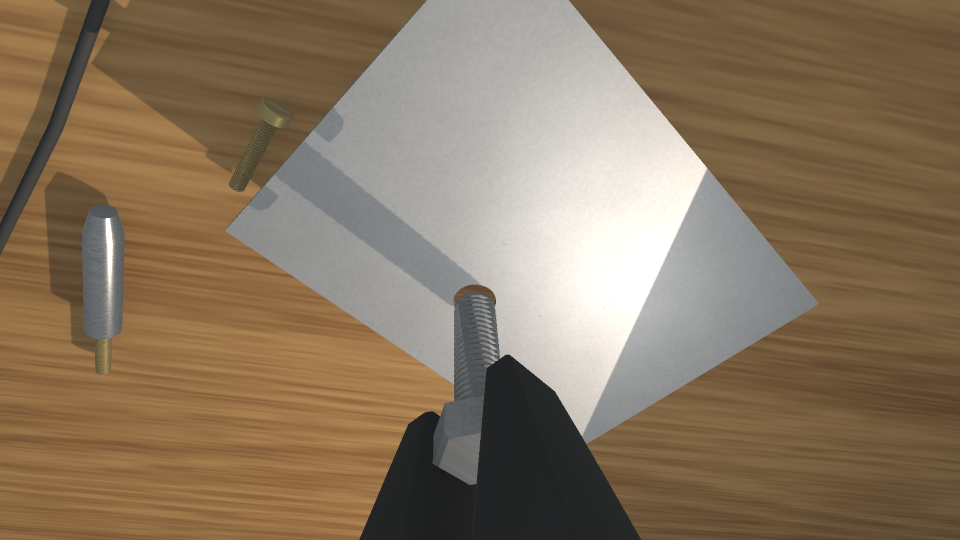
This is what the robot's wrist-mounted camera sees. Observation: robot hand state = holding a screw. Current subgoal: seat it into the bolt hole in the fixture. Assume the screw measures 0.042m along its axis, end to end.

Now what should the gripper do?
It's lined up and straight, so push it straight in.
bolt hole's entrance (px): x=474, y=301
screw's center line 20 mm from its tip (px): x=477, y=368
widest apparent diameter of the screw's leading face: 40 px
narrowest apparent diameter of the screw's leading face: 31 px
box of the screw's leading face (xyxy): [454, 291, 495, 323]
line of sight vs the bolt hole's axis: 38.2°
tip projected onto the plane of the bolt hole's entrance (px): x=474, y=301
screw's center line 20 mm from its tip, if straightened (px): x=477, y=368
